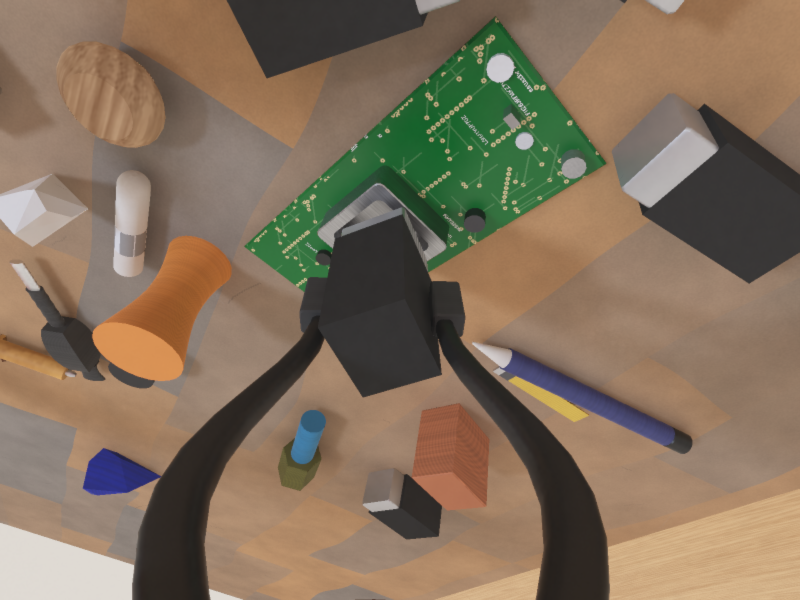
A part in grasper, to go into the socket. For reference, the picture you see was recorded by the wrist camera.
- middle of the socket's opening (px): [380, 241]
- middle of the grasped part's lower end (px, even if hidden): [385, 244]
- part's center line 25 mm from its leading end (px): [384, 284]
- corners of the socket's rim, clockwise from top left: [330, 235], [379, 197], [431, 246], [381, 278]
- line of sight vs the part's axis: 30°
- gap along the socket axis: 6 mm
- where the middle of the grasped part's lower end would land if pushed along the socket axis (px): [388, 234]
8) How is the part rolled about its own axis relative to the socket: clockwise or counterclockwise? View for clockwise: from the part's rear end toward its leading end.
clockwise
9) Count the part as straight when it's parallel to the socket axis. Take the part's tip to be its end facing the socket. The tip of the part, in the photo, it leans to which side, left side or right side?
left
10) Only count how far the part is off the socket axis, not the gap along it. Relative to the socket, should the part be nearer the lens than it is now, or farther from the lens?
Farther
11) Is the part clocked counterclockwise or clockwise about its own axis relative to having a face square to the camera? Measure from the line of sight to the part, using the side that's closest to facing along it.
counterclockwise
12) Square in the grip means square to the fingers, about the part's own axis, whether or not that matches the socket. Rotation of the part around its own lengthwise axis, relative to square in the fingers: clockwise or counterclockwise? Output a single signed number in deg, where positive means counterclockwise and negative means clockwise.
+24
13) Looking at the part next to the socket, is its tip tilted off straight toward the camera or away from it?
Its tip is tilted off away from the camera.
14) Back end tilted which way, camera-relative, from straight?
Toward the camera.
